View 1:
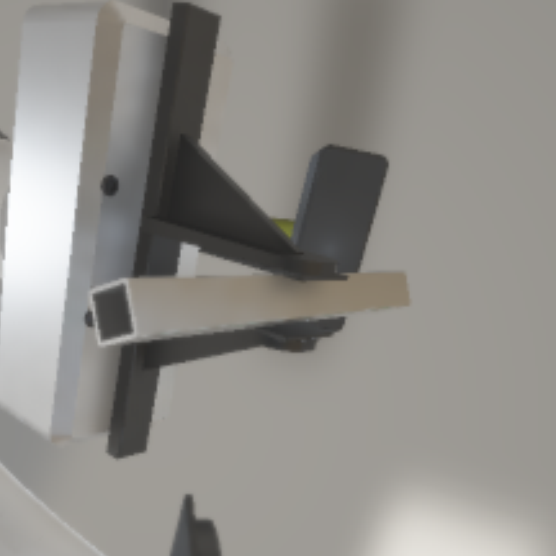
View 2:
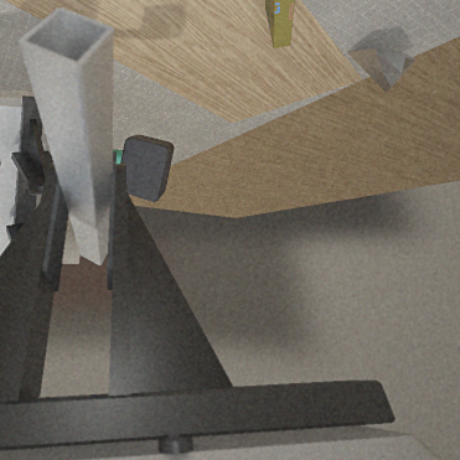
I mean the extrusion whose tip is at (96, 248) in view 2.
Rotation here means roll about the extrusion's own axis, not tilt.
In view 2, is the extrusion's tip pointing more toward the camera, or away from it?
away
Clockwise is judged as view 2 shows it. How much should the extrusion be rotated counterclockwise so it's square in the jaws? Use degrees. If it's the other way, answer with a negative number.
27
